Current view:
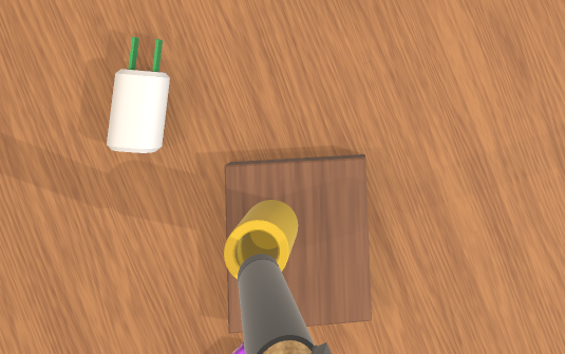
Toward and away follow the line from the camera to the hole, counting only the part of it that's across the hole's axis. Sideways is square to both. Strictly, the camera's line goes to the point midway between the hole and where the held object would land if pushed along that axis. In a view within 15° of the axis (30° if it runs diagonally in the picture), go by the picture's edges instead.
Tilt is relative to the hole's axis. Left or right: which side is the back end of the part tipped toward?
Right
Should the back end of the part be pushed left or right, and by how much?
Left, 8°
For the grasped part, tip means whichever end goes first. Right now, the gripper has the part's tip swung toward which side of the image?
Left
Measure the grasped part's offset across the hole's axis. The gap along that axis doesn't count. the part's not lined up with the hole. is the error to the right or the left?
to the right
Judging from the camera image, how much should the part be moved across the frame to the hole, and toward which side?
6 mm toward the left
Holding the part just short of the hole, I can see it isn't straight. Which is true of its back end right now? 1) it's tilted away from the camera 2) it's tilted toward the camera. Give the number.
2
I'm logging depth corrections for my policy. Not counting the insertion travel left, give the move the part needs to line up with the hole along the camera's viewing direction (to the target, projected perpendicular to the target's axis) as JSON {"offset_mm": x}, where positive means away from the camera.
{"offset_mm": -4}
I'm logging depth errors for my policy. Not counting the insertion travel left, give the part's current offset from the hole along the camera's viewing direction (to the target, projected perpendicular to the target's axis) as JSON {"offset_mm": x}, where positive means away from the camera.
{"offset_mm": 4}
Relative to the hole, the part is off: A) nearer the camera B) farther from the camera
B
